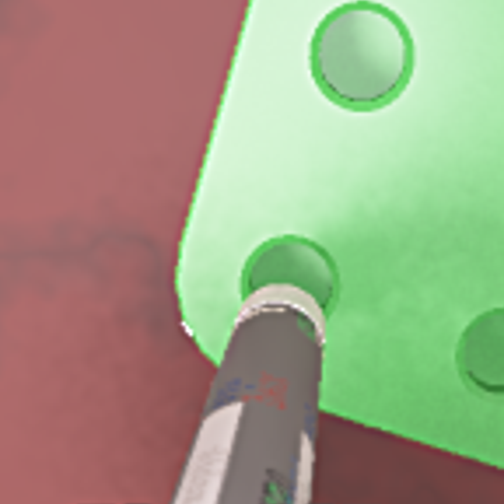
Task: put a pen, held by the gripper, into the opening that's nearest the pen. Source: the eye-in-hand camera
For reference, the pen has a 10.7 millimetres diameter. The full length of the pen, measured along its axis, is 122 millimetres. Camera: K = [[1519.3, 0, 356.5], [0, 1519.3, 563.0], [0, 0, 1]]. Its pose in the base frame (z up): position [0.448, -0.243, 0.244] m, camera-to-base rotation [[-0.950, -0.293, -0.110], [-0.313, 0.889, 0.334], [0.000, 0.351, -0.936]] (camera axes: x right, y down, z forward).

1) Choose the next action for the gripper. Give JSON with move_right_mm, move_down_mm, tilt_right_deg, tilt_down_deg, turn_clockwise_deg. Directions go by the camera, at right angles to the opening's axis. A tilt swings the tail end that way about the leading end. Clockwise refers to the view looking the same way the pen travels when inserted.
{"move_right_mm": 0.0, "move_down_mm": -0.2, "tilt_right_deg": 0, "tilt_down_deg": 0, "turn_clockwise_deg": 0}
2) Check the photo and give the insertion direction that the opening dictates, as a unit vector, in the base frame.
[0.00, 0.00, -1.00]
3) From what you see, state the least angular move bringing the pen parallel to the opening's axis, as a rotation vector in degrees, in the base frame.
[0, 0, 0]
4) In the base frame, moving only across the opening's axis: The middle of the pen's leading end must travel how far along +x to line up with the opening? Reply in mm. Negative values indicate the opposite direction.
0.0
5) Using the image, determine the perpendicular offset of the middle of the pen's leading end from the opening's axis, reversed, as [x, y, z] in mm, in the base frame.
[0.0, -0.2, 0.0]
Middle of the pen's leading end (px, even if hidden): [281, 327]
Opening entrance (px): [290, 286]
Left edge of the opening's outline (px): [248, 286]
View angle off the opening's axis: 11 degrees
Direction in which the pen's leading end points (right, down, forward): [0.00, -0.35, 0.94]
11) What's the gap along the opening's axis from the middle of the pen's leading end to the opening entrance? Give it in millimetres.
Can't tell exactly from nearly end-on: probably 15 to 37 mm. A side view would settle it.
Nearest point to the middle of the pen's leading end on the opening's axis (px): [281, 326]
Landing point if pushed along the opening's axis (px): [290, 287]
